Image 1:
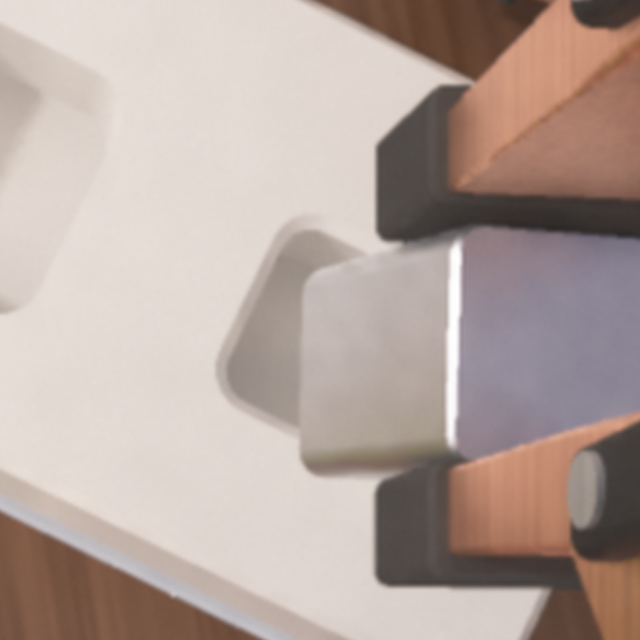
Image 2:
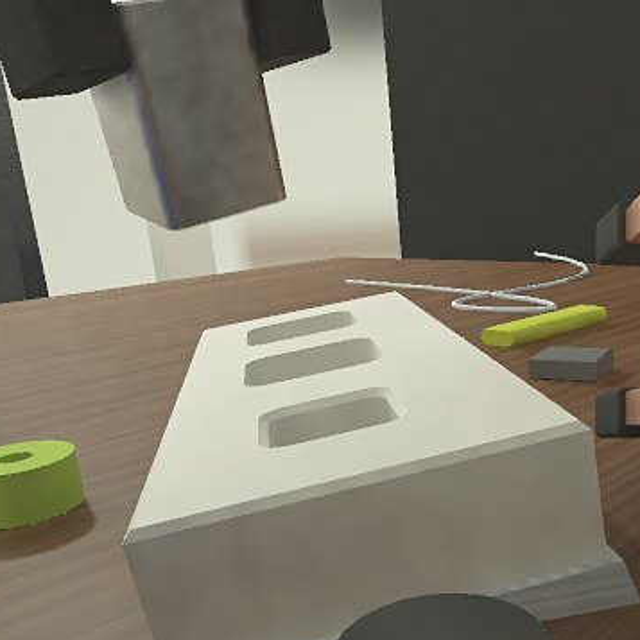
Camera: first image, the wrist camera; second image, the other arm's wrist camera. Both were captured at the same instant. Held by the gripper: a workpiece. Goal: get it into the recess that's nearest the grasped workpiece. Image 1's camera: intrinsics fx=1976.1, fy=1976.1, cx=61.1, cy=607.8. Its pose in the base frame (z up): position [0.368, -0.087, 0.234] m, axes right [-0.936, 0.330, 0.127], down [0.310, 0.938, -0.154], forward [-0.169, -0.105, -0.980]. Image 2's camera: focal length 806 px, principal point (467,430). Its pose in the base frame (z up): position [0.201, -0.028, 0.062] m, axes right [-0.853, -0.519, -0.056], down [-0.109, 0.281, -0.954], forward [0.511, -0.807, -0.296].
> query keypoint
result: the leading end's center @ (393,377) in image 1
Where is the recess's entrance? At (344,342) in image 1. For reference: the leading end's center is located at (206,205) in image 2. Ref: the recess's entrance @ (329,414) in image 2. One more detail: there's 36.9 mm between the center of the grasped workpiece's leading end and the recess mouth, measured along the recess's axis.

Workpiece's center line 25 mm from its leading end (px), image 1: (537,353)
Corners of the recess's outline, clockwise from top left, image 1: (298,214), (469,299), (389,470), (216,385)
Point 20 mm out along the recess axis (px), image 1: (387,305)
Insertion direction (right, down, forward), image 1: [-0.08, 0.05, 1.00]
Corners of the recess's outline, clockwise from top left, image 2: (265,412), (382,386), (401,416), (267,448)
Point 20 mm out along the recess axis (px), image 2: (303,299)
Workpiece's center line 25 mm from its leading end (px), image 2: (160,22)
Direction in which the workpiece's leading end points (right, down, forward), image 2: [0.08, 0.84, 0.53]
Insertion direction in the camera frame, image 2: [0.16, 0.93, 0.32]
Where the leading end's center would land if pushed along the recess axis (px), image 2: (265,431)
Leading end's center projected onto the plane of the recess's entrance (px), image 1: (312,434)
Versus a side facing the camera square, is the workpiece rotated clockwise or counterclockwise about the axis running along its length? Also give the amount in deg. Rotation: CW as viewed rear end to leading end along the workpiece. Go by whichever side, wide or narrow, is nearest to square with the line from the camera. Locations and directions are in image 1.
Clockwise, 11°
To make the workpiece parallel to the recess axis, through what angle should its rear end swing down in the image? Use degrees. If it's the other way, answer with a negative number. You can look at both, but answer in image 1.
-5
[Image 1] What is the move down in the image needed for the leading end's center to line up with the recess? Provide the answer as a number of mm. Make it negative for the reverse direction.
-10.4
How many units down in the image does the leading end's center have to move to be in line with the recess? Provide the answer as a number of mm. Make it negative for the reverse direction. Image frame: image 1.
-10.4
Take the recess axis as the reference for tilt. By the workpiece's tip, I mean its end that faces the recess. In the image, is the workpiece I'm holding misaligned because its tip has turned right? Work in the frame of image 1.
No
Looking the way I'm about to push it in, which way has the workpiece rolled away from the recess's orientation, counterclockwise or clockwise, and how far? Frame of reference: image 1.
Counterclockwise, 25°.
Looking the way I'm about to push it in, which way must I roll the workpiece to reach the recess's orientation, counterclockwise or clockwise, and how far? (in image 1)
Clockwise, 25°.
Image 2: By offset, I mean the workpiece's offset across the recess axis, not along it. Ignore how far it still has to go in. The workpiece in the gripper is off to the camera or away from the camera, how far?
To the camera, 1.0 mm.
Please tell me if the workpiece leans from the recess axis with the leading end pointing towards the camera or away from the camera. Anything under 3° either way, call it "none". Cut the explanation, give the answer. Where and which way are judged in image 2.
Away
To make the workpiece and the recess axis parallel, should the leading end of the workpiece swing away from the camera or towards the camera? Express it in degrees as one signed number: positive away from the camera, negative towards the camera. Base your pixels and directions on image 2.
-14
